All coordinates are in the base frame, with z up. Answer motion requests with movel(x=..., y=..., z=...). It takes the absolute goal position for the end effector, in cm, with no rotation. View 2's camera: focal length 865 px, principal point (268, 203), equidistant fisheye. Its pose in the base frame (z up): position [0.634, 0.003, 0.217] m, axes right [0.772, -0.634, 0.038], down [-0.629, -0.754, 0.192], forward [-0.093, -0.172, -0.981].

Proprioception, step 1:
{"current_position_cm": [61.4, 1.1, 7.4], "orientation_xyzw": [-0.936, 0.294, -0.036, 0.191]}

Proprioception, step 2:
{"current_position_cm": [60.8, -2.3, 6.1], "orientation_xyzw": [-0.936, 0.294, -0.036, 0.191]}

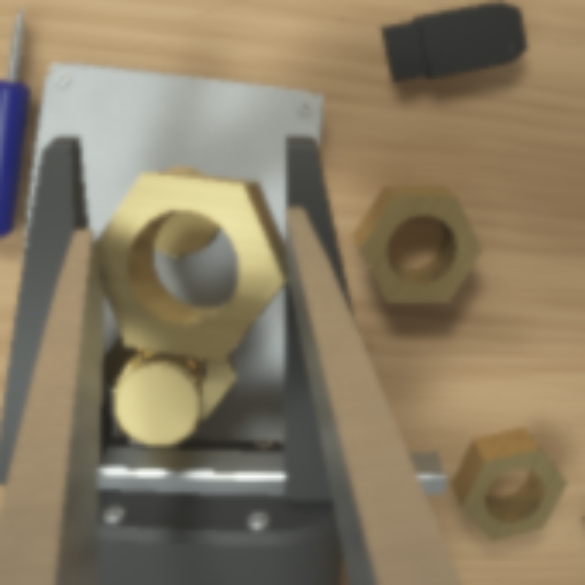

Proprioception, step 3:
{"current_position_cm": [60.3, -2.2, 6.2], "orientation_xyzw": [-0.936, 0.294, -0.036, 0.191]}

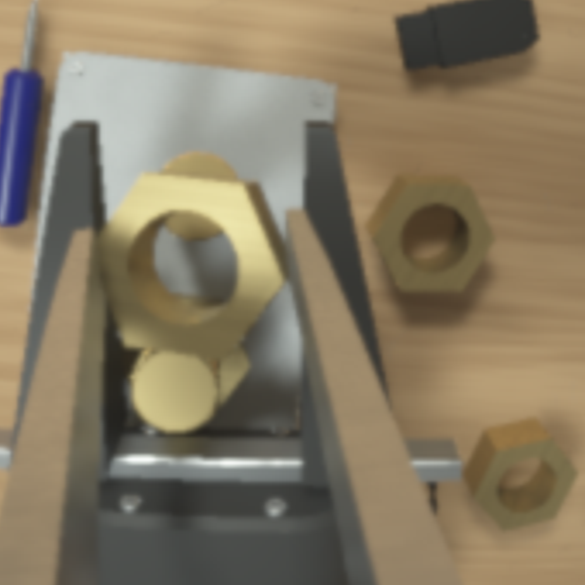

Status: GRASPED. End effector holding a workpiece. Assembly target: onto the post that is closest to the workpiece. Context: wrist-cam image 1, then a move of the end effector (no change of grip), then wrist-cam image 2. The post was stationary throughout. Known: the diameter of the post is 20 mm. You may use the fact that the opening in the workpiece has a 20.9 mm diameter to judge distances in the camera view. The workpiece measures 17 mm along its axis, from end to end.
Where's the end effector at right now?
[60.3, -2.2, 6.2]

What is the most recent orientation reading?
[-0.936, 0.294, -0.036, 0.191]

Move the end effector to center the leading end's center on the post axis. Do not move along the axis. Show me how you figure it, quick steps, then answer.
Now at [60.3, -2.2, 6.2]
Move by [0.6, 1.0, -0.2]
x: 60.3 + 0.6 = 60.9
y: -2.2 + 1.0 = -1.2
z: 6.2 - 0.2 = 6.0
Answer: movel(x=60.9, y=-1.2, z=6.0)
